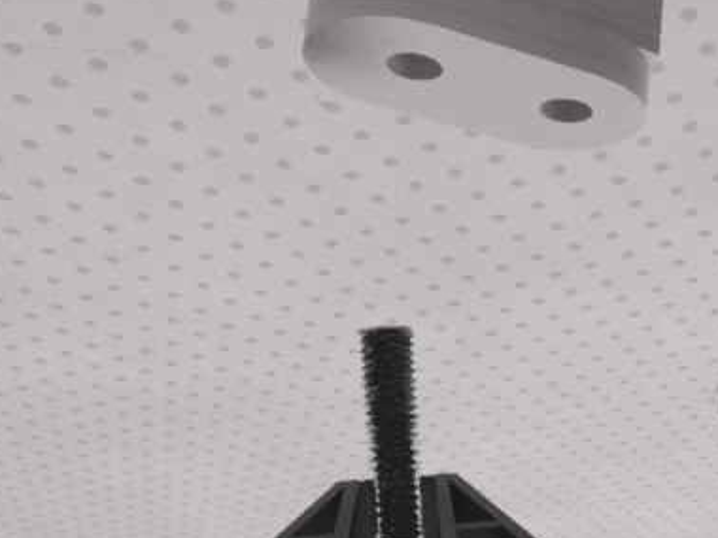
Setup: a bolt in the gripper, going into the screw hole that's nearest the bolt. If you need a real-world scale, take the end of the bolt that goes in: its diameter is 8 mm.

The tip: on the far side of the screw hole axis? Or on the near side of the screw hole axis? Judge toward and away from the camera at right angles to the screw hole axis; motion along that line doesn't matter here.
far side

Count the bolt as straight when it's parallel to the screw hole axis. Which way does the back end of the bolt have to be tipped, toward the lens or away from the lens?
Toward the lens

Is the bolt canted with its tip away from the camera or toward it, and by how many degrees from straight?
Tip toward the camera, 4°

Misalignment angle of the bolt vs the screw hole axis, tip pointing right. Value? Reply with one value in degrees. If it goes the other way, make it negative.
-10

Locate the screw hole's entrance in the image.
(414, 66)

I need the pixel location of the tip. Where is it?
(385, 329)

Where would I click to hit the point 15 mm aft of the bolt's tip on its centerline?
(392, 434)

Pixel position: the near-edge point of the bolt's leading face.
(386, 325)

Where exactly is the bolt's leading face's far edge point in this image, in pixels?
(384, 333)

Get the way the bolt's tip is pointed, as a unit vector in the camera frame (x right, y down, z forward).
[-0.08, -1.00, 0.05]

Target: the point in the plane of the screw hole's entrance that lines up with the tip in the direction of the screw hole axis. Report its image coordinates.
(412, 70)
